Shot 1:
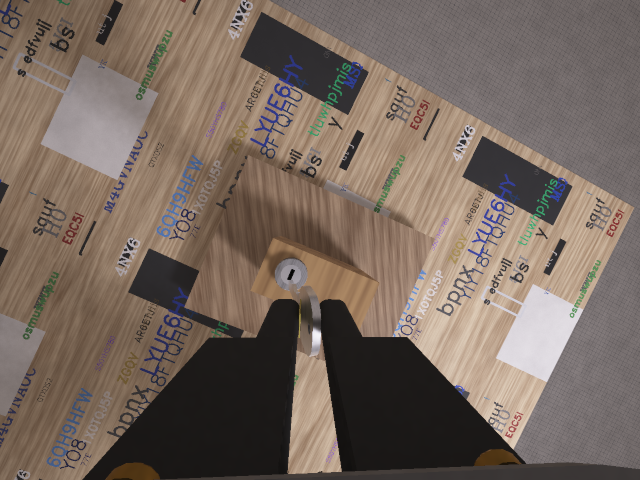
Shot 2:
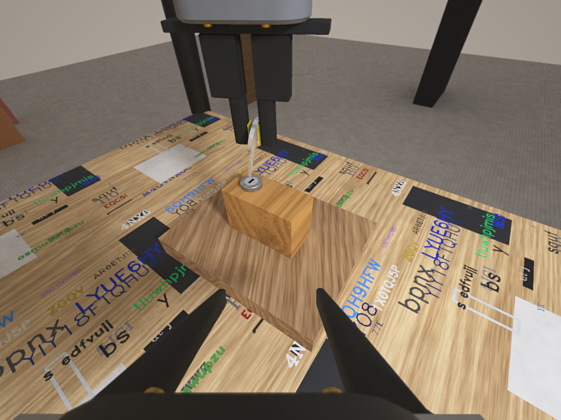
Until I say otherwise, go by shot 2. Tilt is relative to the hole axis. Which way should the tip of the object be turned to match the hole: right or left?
Right
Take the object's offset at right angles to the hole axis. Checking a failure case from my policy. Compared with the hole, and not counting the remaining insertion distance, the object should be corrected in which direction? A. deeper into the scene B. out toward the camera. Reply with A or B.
A
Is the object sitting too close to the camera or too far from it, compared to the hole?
Too close
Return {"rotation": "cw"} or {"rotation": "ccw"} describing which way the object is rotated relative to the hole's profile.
{"rotation": "ccw"}
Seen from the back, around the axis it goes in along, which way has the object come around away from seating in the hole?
Counterclockwise
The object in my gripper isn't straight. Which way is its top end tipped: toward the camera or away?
Toward the camera.
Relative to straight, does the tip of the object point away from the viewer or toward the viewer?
away
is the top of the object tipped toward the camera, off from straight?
yes
